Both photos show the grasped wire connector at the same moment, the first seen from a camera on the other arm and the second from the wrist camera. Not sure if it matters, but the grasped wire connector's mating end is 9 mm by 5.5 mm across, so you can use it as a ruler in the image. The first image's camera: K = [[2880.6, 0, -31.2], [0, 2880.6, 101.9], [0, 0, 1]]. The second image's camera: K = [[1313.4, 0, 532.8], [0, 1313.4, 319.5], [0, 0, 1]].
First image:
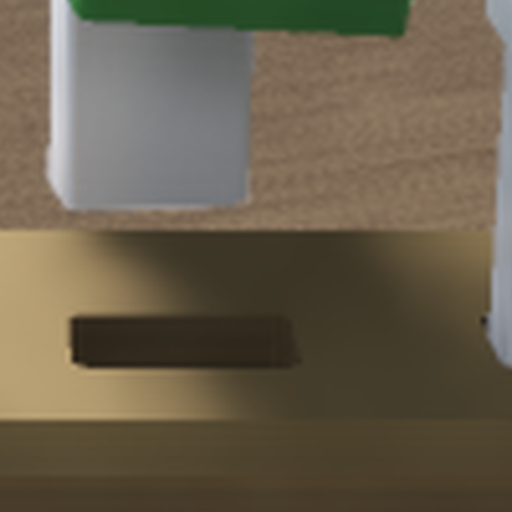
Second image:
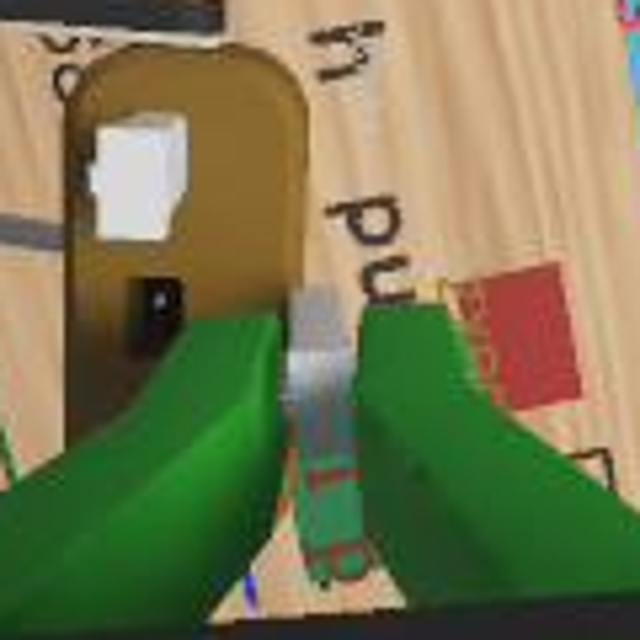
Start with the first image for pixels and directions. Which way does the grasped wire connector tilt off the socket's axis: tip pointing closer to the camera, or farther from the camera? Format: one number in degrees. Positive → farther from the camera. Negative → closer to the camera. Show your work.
If it were straight, the grasped wire connector would be seen about 71° from end-on
It's seen about 74° from end-on
Its tail end leans 74 - 71 = 3° farther from the camera, so its tip points closer to the camera
Final answer: -3
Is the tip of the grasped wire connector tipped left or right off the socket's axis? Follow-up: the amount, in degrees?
0°
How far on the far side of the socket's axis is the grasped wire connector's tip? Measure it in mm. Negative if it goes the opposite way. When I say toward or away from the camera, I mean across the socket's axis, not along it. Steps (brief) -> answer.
The first image: tip at [147, 196], socket at [182, 340]
The second image: tip at [317, 323], socket at [154, 319]
Let g be the gap along the axis, d the offset away from the first image's camera, and s the offset to the right in the first image
s ≈ -1.7 mm
In the first image it looks 6.9 mm out along the axis: 0.93 g + 0.38 d = 6.9
In the second image it looks 16.0 mm across the axis (right is positive): 0.94 d + 0.35 s = 16.0
Solving: g = 0.2 mm, d = 17.7 mm
Final answer: 17.7
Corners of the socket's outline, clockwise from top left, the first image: [67, 313], [288, 313], [303, 368], [72, 368]
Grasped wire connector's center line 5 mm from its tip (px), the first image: [149, 96]
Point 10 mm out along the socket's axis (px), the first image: [188, 118]
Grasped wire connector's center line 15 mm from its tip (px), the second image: [322, 367]
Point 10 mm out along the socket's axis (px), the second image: [140, 346]
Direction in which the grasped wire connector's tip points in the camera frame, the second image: [-0.18, -0.29, 0.94]
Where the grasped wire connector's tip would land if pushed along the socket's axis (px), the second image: [317, 322]
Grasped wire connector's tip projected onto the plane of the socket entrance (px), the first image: [147, 202]
